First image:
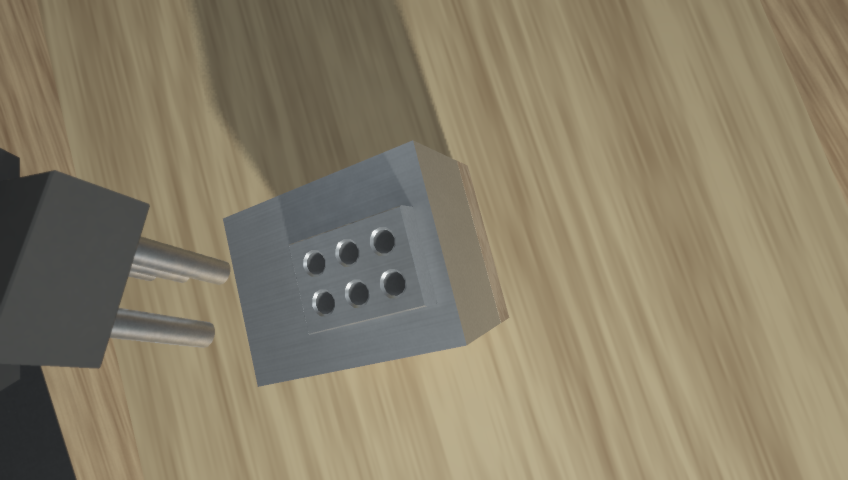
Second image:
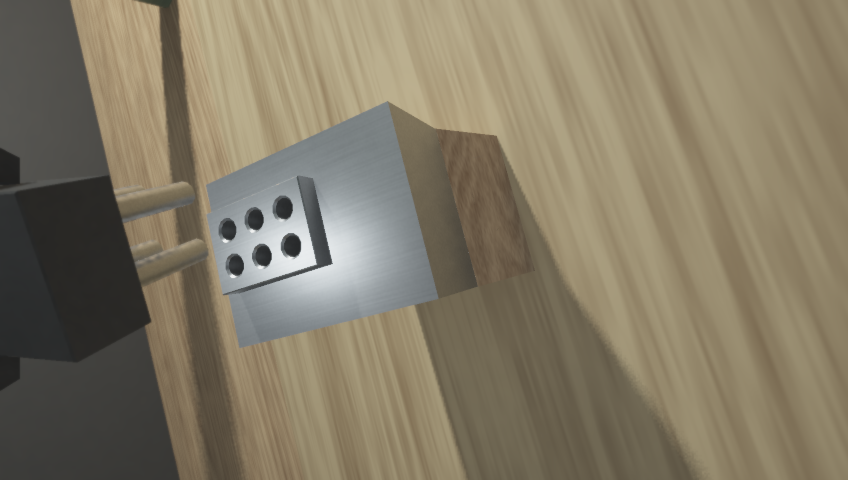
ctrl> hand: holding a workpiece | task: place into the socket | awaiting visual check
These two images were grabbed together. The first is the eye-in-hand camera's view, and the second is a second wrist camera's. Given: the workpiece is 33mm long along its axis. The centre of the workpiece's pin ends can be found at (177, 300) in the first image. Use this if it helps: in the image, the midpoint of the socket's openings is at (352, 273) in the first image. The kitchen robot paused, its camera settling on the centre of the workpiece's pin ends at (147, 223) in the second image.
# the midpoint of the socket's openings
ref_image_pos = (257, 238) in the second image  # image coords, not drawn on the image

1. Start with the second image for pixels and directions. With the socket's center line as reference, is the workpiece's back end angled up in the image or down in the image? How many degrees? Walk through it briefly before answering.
Leading end at (147, 223)
20 mm back along its center line: (51, 252)
If it were straight, that would be at (37, 219)
The difference has a component of 32.8 px down in the image
At about 5.74 px/mm, that's 32.8 / 5.74 = 5.7 mm
Its back end leans asin(5.7 / 20) = 17° that way, so its leading end points up in the image
So: down, 17°
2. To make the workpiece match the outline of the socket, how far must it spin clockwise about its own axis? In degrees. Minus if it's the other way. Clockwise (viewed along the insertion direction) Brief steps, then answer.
Across its leading end, its midline runs from (137, 188) to (156, 257)
Matched to the socket, that would run from (130, 190) to (164, 255)
So it's rolled about 16° clockwise
So: -16
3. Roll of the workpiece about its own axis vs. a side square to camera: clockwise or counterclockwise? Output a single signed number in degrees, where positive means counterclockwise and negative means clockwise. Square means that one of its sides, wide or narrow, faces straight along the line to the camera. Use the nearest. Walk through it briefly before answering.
Across its leading end, its midline runs from (137, 188) to (156, 257)
Square to the camera, that would run from (132, 189) to (162, 256)
So it's rolled about 11° clockwise
So: -11
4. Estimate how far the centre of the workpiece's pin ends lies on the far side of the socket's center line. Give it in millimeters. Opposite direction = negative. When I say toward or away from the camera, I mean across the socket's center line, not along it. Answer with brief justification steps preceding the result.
The second image: leading end at (147, 223), socket at (257, 238)
The first image: leading end at (177, 300), socket at (352, 273)
Let g be the gap along the axis, d the offset away from the second image's camera, and s the offset downward in the second image
s ≈ -3.2 mm
In the second image it looks 22.2 mm out along the axis: 0.7 g + 0.72 d + 0.01 s = 22.2
In the first image it looks 35.8 mm out along the axis: 0.55 g - 0.83 d - 0.13 s = 35.8
Solving: g = 45.0 mm, d = -12.8 mm
So: -12.8
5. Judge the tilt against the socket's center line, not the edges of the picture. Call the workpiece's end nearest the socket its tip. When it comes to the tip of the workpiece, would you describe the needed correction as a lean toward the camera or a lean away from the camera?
Toward
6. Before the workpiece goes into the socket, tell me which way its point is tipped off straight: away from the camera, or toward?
Away
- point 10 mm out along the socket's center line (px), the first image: (331, 275)
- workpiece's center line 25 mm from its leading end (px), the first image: (32, 272)
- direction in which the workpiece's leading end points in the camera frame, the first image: [0.49, 0.29, 0.82]
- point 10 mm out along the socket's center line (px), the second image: (233, 237)
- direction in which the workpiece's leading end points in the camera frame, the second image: [0.29, -0.29, 0.91]
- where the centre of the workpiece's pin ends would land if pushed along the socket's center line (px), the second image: (290, 228)
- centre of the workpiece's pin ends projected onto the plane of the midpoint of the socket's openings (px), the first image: (315, 281)
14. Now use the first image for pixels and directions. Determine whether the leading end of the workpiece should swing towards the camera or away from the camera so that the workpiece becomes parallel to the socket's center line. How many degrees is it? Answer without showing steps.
away, 4°
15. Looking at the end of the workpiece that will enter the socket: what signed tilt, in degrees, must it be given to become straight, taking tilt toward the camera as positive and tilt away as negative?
-4°
